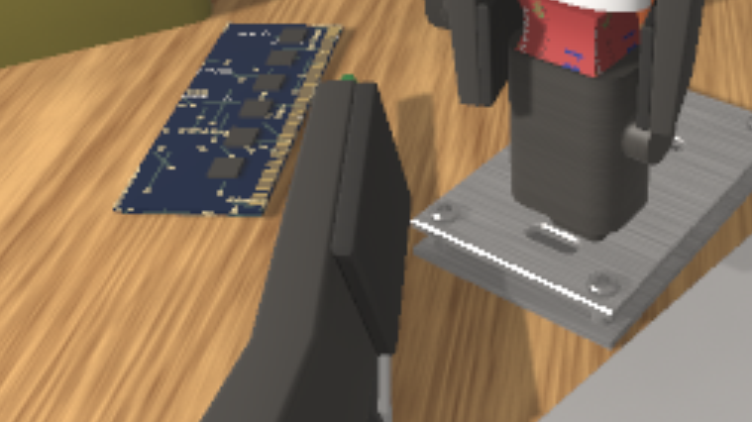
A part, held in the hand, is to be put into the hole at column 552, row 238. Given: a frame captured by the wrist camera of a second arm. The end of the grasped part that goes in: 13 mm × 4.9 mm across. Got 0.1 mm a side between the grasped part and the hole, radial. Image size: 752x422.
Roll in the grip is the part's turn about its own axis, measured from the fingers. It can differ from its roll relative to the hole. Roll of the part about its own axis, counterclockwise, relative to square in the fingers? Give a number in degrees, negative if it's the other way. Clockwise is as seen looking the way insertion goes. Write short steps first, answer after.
Across its lower end, its midline runs from (553, 216) to (604, 238)
Square in the fingers, that would run from (549, 222) to (608, 232)
So it's rolled about 20° clockwise
So: -20

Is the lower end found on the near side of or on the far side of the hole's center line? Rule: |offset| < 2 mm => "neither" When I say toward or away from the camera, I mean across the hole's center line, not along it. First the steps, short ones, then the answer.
Lower end at (578, 227), hole at (552, 238)
Gap along the axis ≈ 17.6 mm
Pushed straight in, it lands at (577, 293)
Its miss has a component of 55.0 px to the near side
Scale that way ≈ 3.06 px/mm
Offset = 55.0 / 3.06 = 18.0 mm
So: Near side

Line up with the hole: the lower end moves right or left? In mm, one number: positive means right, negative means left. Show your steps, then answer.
Lower end at (578, 227), hole at (552, 238)
Gap along the axis ≈ 17.6 mm
Pushed straight in, it lands at (577, 293)
Its miss has a component of 25.6 px right
Scale that way ≈ 4.66 px/mm
Offset = 25.6 / 4.66 = 5.5 mm
So: -5.5

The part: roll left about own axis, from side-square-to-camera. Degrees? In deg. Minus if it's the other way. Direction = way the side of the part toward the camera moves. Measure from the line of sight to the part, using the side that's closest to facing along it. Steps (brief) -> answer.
Across its lower end, its midline runs from (553, 216) to (604, 238)
Square to the camera, that would run from (548, 226) to (609, 227)
So it's rolled about 34° left
So: 34

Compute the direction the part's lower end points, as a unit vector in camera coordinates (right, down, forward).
[0.00, 0.85, 0.53]

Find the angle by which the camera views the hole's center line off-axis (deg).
51

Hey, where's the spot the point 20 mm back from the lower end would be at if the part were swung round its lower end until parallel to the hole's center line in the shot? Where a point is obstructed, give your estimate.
(580, 144)
